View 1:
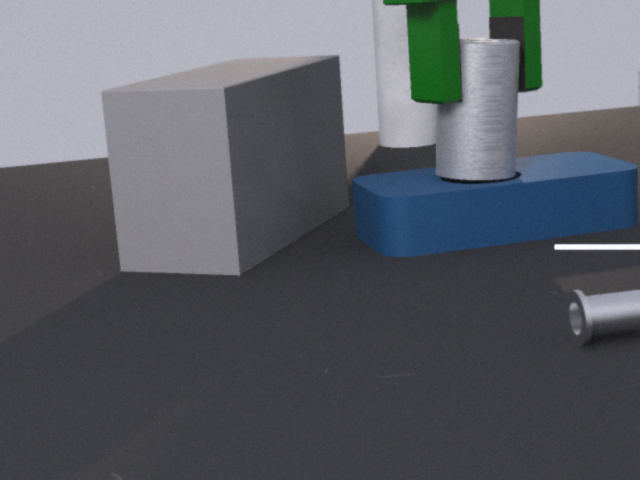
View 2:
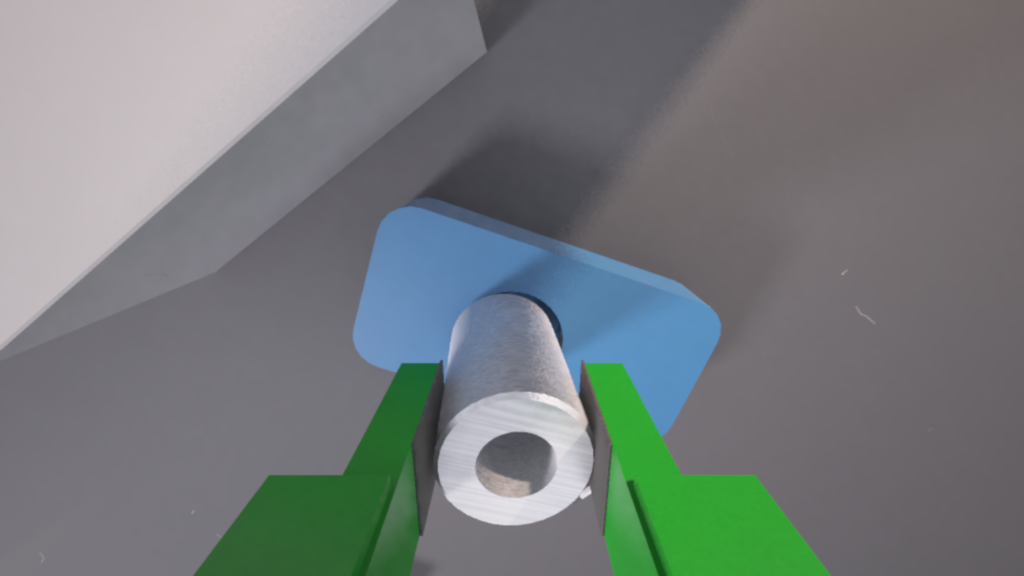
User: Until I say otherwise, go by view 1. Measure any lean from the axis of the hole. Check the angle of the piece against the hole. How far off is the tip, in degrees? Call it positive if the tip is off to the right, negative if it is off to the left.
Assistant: -4°
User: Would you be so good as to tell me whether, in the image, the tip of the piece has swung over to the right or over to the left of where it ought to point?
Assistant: It has swung 4° over to the left.
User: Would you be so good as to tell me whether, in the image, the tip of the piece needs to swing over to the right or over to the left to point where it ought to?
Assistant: It needs to swing 4° over to the right.
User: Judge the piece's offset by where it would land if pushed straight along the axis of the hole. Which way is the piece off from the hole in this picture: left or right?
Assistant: left
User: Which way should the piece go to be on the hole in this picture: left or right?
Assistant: right
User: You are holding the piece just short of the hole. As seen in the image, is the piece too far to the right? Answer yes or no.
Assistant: No
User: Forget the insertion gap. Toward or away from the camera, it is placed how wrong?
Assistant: Too much toward the camera
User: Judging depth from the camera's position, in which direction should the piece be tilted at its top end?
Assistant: Toward the camera's position
